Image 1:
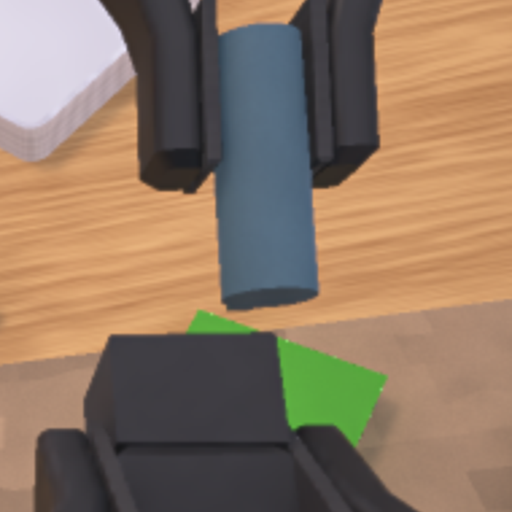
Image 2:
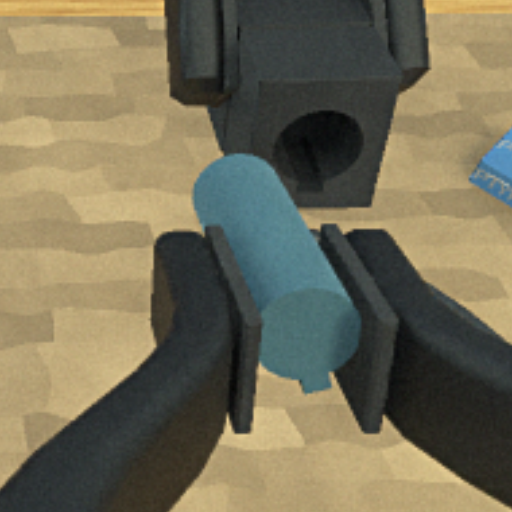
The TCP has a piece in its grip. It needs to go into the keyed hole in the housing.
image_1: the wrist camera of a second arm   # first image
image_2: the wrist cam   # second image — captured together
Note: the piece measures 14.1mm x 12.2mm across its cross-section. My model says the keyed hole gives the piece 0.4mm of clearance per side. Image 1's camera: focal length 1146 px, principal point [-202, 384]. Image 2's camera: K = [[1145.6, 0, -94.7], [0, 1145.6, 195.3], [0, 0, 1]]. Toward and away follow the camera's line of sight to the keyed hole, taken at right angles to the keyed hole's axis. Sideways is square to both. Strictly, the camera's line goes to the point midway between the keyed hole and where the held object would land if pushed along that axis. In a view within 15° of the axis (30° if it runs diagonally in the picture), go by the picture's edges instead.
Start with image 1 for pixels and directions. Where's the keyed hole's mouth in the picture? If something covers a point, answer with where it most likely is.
[171, 366]
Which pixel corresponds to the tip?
[269, 298]
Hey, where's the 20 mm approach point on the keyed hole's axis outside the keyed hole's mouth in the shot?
[158, 231]
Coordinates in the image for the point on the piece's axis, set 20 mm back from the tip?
[260, 154]
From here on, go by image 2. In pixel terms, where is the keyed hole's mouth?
[318, 147]
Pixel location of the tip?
[235, 193]
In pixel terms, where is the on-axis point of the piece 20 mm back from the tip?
[270, 263]
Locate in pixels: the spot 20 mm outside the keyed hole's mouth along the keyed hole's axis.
[355, 234]
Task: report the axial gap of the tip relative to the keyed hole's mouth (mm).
9.9
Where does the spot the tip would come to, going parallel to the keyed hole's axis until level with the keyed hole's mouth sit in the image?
[222, 152]
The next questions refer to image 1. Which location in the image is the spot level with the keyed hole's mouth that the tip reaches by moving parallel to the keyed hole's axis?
[278, 367]
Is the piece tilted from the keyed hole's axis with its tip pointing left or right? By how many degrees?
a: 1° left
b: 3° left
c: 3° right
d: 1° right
b
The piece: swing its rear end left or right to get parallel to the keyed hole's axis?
Left
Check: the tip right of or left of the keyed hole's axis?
Right
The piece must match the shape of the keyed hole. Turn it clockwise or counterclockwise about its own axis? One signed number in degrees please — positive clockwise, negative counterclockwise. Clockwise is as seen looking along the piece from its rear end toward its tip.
16
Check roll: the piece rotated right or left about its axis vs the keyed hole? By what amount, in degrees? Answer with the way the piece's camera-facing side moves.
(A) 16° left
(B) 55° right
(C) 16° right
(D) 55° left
C
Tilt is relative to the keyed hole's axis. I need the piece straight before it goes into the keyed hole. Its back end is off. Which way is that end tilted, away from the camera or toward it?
Toward the camera.
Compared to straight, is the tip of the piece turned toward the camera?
No
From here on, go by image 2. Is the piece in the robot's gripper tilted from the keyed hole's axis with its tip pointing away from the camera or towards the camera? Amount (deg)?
10° away
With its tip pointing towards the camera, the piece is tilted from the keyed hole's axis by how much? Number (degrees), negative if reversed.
-10
